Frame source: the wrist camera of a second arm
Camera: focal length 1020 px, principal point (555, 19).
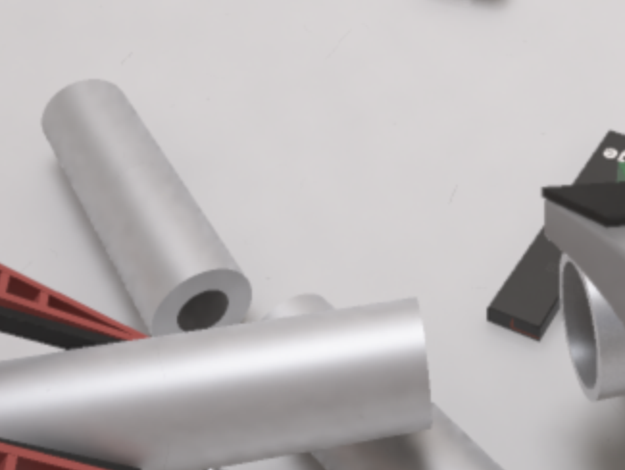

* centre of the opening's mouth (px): (578, 324)
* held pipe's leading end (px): (423, 361)
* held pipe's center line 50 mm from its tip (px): (182, 402)
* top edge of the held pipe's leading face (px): (415, 297)
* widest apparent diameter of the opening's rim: 130 px
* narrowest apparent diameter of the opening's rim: 28 px
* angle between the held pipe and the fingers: 38 degrees
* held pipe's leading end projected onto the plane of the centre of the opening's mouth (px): (578, 332)
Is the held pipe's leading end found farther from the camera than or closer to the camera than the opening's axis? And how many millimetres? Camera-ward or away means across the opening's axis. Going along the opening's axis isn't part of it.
farther, 1.6 mm
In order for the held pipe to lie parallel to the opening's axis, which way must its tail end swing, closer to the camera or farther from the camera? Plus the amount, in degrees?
closer, 1 degree
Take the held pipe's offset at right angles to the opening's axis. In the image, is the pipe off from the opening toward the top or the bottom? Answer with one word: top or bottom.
bottom
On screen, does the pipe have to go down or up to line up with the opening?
Up
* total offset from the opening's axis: 2.3 mm
